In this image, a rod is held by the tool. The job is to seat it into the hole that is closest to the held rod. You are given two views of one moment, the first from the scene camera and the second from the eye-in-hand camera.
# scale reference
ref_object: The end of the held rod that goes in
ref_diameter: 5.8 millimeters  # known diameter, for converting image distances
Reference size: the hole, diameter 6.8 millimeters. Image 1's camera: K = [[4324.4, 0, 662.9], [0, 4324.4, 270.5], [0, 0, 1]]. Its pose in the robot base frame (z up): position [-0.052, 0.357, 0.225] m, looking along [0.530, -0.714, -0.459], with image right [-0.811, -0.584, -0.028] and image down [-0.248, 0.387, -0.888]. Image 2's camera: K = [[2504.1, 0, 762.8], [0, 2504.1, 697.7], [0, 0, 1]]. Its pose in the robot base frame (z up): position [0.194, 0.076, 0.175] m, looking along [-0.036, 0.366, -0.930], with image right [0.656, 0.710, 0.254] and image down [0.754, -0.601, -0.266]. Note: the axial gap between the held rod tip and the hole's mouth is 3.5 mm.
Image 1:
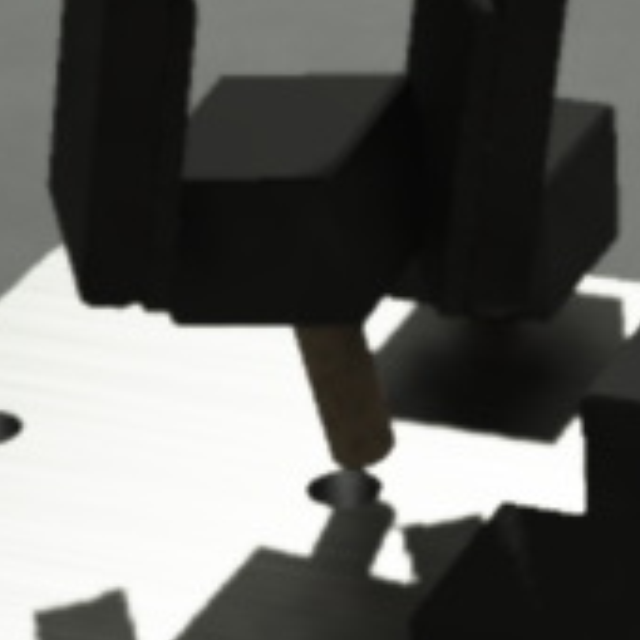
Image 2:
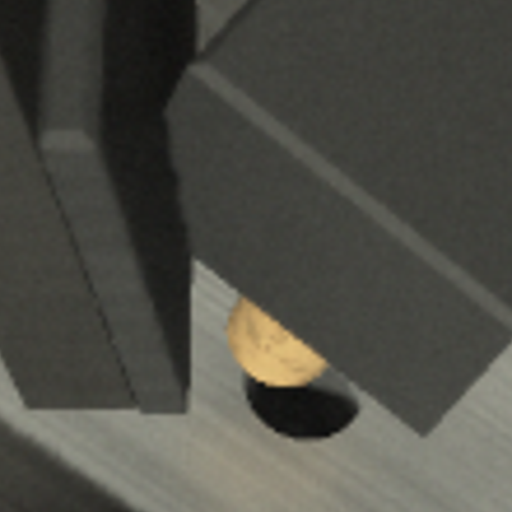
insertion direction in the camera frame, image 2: [-0.25, 0.27, 0.93]
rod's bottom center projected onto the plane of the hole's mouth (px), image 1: (367, 490)
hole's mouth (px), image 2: (305, 384)
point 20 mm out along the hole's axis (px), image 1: (329, 278)

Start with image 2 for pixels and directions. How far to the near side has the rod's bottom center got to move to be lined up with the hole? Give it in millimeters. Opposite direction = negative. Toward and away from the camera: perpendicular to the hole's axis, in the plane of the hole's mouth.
0.7

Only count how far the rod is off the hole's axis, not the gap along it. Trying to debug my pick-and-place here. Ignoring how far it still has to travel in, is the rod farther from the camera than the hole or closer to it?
Farther
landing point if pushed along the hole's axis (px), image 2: (272, 365)
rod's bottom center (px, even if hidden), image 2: (276, 341)

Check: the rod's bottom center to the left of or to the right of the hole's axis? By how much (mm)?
left, 2.0 mm

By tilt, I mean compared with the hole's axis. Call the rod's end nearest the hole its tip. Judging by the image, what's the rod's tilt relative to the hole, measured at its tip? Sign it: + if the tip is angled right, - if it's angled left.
-10.6°

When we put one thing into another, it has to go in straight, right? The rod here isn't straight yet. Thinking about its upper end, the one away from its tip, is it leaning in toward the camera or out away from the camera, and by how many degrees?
Out away from the camera, 1.7 degrees.
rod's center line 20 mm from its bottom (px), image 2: (385, 184)
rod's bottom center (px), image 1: (365, 455)
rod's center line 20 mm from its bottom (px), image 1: (306, 252)
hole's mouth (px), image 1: (344, 488)
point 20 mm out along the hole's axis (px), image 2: (339, 228)

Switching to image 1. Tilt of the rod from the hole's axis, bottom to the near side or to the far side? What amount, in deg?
far side, 1.5°

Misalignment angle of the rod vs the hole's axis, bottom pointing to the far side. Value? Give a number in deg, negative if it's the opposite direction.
1.5
